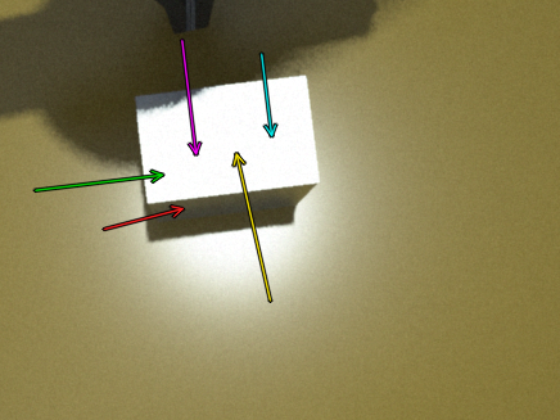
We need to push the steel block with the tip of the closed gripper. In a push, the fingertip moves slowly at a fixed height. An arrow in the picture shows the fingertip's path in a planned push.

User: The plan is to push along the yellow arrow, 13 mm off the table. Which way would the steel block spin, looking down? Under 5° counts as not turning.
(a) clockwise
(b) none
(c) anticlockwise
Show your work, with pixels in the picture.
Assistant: The push goes from [270, 300] to [236, 154].
In the picture, it goes mostly up.
The center of mass is at [224, 156]. Projected to the push's height, it's at [223, 162].
The push's line passes right of the center of mass.
Pushing up, right of the center of mass, turns it counterclockwise.
Answer: c
